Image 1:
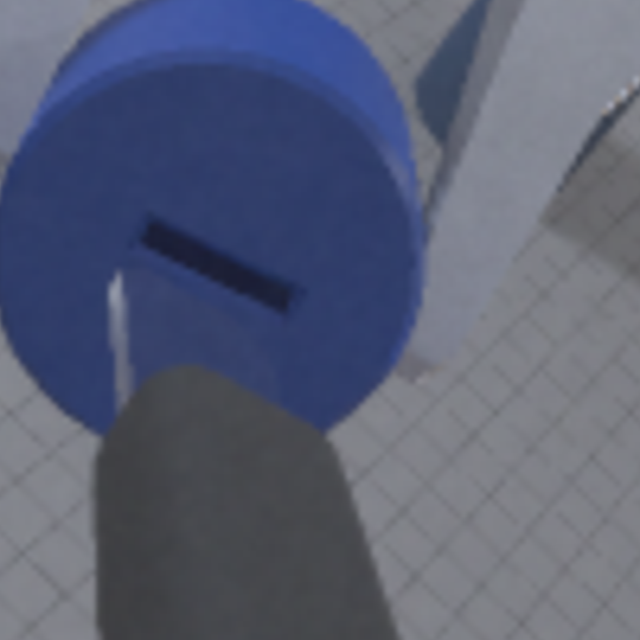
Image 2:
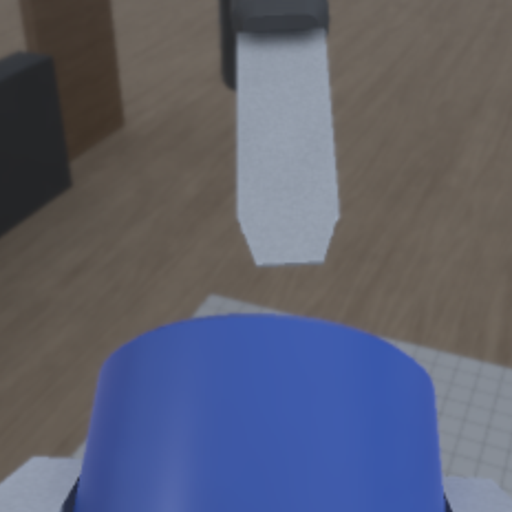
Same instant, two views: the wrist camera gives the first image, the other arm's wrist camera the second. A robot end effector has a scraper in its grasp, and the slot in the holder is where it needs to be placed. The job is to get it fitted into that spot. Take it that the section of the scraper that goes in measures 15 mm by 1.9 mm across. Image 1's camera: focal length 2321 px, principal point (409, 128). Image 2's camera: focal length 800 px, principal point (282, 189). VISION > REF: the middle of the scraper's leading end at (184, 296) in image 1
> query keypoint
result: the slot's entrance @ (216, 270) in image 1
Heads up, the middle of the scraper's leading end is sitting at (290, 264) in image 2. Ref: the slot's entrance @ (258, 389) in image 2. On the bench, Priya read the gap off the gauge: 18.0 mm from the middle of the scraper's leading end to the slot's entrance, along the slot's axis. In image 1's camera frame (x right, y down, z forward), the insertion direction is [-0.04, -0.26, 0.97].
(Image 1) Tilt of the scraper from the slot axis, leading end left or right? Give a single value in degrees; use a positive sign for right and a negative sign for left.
-6
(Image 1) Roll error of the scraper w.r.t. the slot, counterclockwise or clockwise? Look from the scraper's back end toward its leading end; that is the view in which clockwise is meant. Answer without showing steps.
Clockwise
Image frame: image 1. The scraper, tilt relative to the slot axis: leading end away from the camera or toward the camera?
Away
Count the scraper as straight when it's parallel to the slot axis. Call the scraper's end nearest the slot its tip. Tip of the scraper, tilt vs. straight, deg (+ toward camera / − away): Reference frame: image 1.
-4°
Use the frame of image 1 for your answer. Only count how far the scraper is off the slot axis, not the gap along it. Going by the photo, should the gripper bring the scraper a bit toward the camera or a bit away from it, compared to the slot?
A bit away from the camera, 3.1 mm.
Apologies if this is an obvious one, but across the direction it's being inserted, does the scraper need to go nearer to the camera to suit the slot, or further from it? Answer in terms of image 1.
further
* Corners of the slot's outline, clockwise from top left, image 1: (150, 222), (295, 293), (282, 317), (137, 246)
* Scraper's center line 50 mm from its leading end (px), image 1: (222, 496)
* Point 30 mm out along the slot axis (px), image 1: (201, 382)
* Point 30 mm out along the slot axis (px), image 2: (269, 204)
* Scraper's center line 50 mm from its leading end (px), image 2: (279, 7)
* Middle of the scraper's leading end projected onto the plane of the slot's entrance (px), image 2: (285, 383)
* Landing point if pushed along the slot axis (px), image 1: (195, 236)
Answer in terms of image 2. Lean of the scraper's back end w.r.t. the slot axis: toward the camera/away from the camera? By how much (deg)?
Toward, 6°
